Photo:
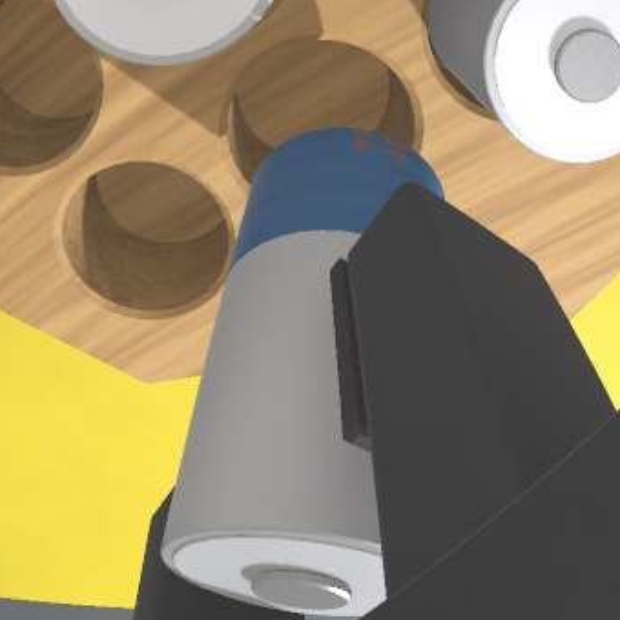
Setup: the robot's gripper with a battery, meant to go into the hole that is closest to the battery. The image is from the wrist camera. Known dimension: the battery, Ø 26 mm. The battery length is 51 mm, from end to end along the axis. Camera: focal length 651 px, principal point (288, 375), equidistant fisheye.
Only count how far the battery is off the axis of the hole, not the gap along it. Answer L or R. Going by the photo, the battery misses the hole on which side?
R
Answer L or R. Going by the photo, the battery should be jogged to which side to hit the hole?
L
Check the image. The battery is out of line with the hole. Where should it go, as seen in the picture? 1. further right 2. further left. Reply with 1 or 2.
2
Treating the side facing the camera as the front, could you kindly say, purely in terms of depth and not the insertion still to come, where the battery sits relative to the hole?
Behind it
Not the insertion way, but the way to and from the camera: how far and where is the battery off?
5 mm too far from the camera
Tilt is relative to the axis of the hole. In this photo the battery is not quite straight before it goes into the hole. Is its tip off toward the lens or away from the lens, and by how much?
Toward the lens, 14°
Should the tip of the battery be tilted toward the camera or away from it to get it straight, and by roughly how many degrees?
Away from the camera, 14°
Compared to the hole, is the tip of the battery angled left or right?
Right.
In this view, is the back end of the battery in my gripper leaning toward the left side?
Yes
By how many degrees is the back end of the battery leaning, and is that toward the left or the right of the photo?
12°, toward the left.
